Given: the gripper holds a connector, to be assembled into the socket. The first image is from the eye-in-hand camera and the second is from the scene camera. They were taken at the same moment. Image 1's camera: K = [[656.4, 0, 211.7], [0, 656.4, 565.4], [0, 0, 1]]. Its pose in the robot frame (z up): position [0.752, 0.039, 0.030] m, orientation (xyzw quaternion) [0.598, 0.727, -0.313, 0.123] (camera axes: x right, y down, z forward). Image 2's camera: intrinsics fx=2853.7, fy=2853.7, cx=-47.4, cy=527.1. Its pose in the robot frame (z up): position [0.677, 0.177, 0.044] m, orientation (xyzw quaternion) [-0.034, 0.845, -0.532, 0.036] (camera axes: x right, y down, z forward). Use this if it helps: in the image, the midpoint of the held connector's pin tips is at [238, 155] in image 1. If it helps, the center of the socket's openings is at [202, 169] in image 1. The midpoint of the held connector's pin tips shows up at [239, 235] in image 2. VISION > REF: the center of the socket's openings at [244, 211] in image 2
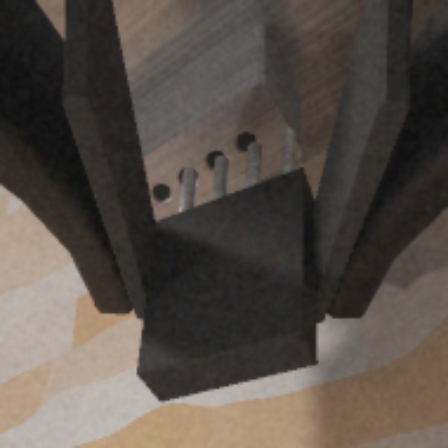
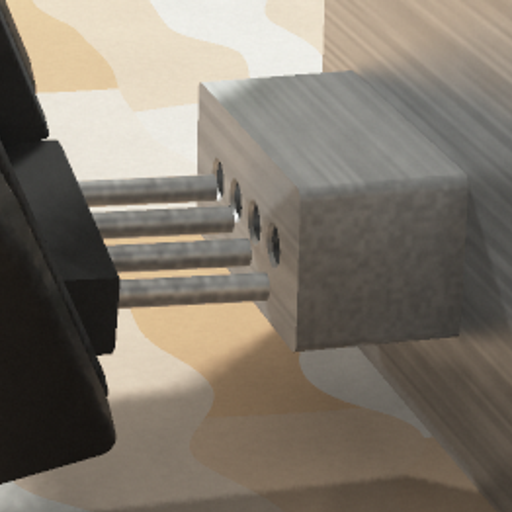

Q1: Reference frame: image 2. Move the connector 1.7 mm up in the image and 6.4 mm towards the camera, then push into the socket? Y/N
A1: No. That move goes the wrong way. Swing the connector's tail end 2° down in the image, pivoting on its leading end. Roll it 9° counterclockwise, as seen from its tail end. Move the connector 1.7 mm up in the image and 6.4 mm away from the camera. Then push it straight in.

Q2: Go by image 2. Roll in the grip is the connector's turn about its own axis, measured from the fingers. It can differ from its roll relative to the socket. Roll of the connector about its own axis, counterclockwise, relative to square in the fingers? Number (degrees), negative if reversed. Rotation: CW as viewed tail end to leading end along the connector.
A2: 24

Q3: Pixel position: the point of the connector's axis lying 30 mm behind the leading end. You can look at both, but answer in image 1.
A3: [227, 320]

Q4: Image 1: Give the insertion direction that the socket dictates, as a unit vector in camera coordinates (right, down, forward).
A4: [0.03, -0.93, 0.35]

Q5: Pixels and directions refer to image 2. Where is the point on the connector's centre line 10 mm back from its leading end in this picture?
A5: [104, 242]

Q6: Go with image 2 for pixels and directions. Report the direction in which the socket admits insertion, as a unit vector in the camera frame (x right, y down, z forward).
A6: [0.98, -0.10, 0.15]

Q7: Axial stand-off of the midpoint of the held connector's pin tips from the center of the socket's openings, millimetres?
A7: 2.3 mm

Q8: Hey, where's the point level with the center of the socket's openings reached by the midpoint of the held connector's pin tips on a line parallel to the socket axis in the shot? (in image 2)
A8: [269, 233]

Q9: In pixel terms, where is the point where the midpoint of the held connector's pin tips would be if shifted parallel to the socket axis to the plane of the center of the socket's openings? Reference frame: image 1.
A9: [238, 143]
